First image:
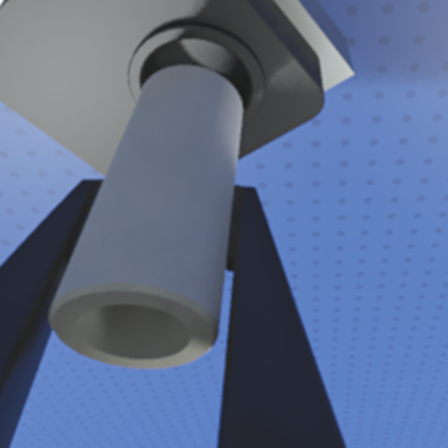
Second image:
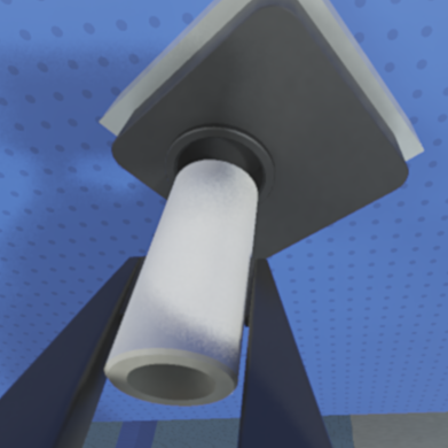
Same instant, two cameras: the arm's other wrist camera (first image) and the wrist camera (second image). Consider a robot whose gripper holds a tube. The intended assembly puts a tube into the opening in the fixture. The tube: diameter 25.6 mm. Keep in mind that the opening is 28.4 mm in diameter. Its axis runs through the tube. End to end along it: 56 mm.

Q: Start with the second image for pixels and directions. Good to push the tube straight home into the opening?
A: Yes. It's lined up and straight, so slide it straight in.
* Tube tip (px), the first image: [191, 108]
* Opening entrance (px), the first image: [196, 87]
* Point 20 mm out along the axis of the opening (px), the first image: [184, 137]
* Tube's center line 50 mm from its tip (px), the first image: [143, 295]
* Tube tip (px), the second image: [216, 193]
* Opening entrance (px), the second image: [220, 175]
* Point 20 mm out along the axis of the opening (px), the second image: [210, 218]
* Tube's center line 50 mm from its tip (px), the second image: [179, 352]
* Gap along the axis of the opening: 9 mm
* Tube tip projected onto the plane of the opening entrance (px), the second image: [220, 175]
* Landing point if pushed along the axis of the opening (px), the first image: [196, 87]
